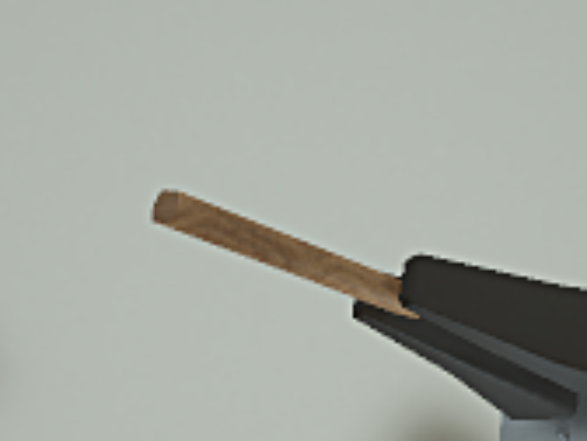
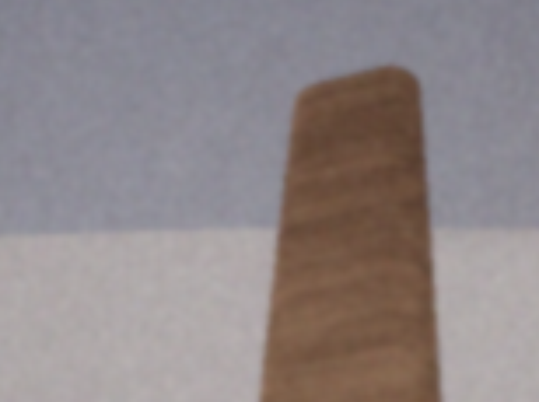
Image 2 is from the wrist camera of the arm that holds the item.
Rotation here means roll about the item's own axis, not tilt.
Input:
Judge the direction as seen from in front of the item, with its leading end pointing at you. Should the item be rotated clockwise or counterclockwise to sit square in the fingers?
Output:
Counterclockwise
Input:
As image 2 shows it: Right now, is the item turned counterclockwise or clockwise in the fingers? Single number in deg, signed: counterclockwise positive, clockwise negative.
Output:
16
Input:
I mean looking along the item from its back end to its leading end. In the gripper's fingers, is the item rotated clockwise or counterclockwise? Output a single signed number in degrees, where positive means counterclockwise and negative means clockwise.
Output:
16
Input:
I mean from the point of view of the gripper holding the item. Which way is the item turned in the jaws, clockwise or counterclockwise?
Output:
Counterclockwise
